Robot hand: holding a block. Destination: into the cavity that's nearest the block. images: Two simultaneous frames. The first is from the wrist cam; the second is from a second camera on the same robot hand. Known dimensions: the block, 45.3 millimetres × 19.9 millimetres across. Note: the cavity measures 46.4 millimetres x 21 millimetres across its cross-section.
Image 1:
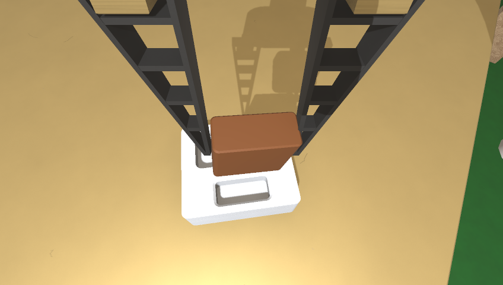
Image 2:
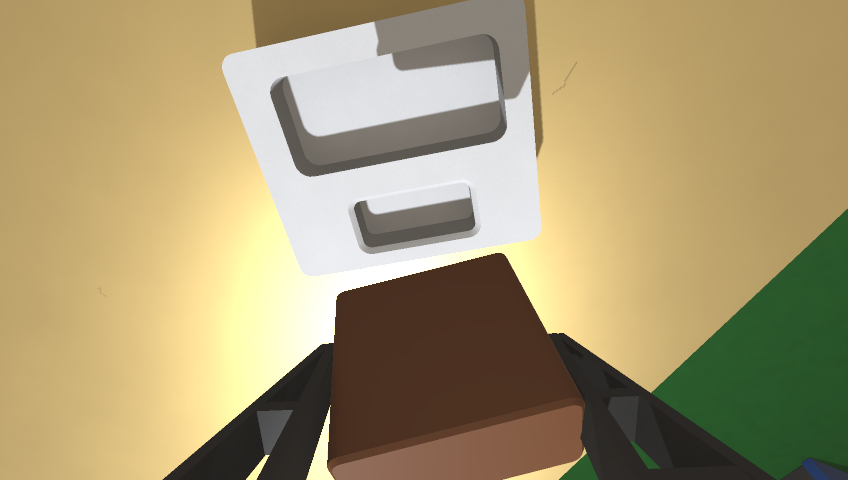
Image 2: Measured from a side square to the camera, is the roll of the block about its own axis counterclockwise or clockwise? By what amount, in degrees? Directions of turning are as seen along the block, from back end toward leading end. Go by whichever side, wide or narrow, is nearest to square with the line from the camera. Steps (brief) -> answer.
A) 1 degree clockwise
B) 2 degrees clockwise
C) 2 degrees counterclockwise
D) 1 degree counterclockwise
Across its leading end, its midline runs from [348, 318] to [505, 278]
Square to the camera, that would run from [347, 316] to [505, 280]
So it's rolled about 2° counterclockwise
So: C
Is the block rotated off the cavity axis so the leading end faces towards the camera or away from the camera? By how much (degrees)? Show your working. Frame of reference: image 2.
If it were straight, the block would be seen about 36° from end-on
It's seen about 41° from end-on
Its back end leans 41 - 36 = 5° away from the camera, so its leading end points towards the camera
So: towards, 5 degrees
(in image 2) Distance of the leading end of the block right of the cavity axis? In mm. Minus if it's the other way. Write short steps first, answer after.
Leading end at [427, 298], cavity at [415, 218]
Gap along the axis ≈ 58.1 mm
Pushed straight in, it lands at [426, 211]
Its miss has a component of 11.2 px right
Scale that way ≈ 2.54 px/mm
Offset = 11.2 / 2.54 = 4.4 mm
So: 4.4
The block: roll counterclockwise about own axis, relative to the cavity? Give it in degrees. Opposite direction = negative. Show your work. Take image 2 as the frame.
Across its leading end, its midline runs from [348, 318] to [505, 278]
Matched to the cavity, that would run from [348, 317] to [505, 279]
So it's rolled about 1° counterclockwise
So: 1
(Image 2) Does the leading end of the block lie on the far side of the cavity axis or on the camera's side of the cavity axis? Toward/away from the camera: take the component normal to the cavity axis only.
camera's side
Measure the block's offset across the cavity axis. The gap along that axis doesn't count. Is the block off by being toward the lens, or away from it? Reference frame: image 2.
Toward the lens, 3.2 mm.
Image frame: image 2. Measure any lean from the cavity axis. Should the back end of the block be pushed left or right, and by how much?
Left, 8°
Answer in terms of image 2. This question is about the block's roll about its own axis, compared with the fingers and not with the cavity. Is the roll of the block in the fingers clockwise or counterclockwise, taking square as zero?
counterclockwise
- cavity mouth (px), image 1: [242, 189]
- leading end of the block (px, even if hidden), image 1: [246, 159]
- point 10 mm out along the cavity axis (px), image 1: [241, 185]
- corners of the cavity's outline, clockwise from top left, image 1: [214, 181], [266, 174], [270, 197], [216, 205]
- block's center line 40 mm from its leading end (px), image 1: [255, 134]
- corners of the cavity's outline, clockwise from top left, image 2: [351, 204], [469, 183], [476, 231], [365, 251]
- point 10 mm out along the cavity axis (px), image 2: [414, 229]
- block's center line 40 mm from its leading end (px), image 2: [457, 436]
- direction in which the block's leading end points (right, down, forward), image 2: [-0.14, -0.53, 0.84]
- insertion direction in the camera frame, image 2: [0.00, -0.47, 0.89]
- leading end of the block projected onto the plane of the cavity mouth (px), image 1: [247, 186]
